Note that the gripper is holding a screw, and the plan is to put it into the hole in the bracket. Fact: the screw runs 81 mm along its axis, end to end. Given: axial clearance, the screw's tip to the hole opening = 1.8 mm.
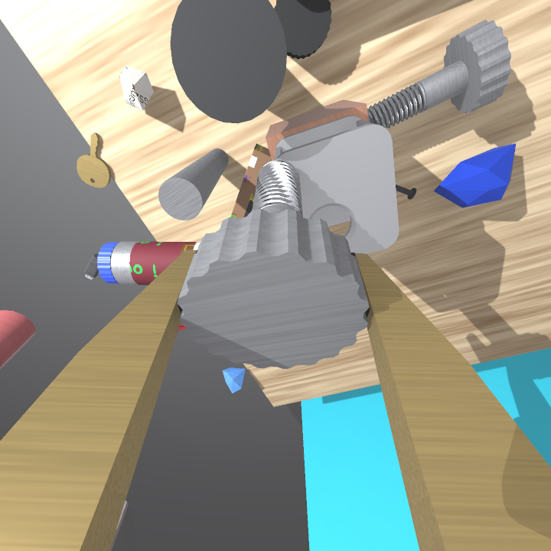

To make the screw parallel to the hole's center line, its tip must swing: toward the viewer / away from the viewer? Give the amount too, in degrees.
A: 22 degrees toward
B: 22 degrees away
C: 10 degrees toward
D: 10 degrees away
D

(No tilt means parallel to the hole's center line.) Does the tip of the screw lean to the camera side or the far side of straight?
It leans to the camera side, by 10°.

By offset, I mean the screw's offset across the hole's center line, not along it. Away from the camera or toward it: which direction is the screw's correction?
Away from the camera.

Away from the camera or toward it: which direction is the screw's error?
Toward the camera.

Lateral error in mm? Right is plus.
-20 mm

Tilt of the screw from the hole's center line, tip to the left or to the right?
Right

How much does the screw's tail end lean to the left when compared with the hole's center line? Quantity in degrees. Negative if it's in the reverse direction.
3

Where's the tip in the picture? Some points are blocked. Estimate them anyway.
(278, 180)

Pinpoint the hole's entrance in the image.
(331, 227)

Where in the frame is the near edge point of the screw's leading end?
(273, 161)

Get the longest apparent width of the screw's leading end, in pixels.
39

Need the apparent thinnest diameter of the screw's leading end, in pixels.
37

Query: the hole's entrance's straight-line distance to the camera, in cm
14.9 cm

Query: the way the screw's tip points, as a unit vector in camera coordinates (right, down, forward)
[0.03, -0.70, 0.72]

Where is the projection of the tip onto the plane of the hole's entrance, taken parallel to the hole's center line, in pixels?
(278, 179)

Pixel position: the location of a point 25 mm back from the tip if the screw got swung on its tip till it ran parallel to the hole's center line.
(277, 197)
